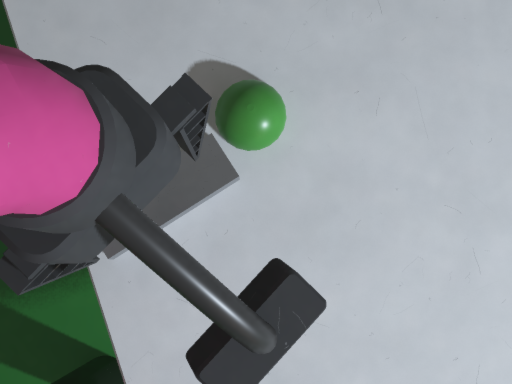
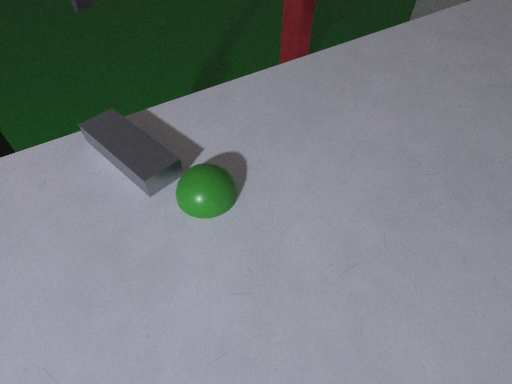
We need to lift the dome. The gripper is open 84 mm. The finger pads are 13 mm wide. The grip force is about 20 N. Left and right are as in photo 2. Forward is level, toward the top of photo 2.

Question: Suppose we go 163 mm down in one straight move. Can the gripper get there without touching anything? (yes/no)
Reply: no
